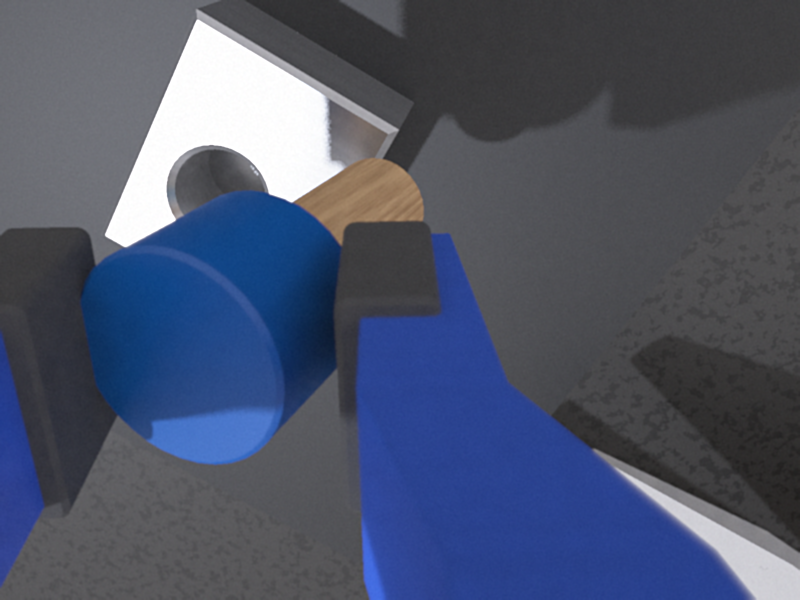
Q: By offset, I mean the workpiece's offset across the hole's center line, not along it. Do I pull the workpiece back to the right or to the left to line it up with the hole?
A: left
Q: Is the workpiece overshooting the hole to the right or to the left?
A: right
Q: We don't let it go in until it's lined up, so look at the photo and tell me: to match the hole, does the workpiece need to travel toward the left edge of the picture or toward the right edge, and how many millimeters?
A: Toward the left edge, 26 mm
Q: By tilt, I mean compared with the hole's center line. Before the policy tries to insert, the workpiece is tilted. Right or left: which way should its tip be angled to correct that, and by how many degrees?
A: Left, 14.4 degrees
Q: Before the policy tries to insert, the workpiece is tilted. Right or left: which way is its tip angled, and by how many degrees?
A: Right, 14.4 degrees
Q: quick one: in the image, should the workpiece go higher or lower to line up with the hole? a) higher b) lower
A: b
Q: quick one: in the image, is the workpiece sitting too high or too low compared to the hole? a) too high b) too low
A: a
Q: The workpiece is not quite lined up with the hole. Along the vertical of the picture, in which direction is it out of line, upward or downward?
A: Upward
